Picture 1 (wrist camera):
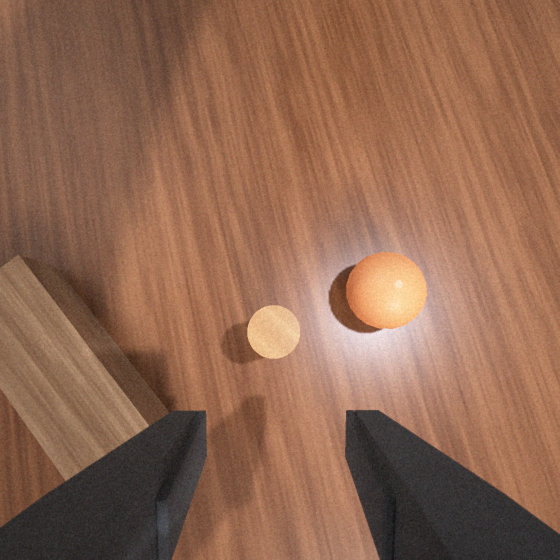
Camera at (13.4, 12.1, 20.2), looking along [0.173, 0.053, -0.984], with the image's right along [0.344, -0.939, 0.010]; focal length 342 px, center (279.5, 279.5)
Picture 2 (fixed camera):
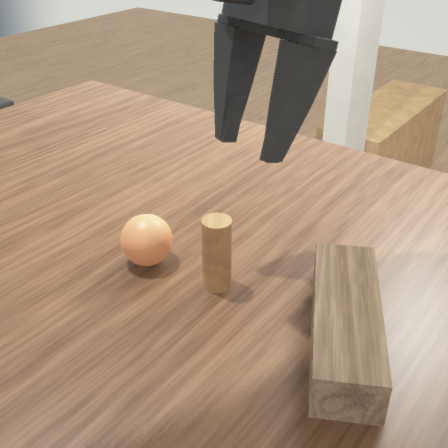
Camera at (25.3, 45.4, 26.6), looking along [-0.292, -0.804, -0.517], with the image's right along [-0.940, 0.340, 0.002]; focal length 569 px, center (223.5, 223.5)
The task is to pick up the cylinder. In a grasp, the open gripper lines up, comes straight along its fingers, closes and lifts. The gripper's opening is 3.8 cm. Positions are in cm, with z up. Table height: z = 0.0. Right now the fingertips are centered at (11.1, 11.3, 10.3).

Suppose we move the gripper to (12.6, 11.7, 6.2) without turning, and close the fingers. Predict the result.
The fingers miss it, and close on air.
